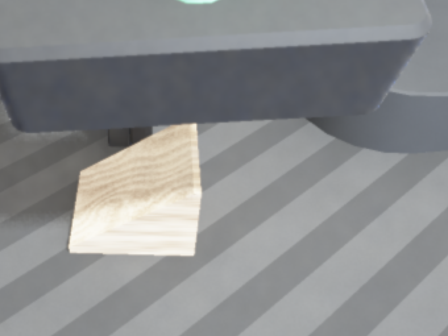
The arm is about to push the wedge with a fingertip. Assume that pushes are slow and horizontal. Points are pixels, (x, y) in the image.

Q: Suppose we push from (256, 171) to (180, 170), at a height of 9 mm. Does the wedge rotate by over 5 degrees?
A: Yes

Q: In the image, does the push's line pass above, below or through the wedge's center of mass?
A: Above it
